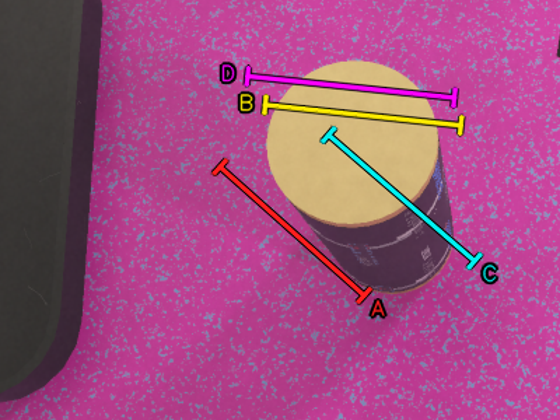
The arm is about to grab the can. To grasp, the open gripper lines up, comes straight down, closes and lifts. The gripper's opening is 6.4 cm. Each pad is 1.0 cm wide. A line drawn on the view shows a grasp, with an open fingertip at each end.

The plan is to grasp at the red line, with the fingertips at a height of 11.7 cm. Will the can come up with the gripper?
No
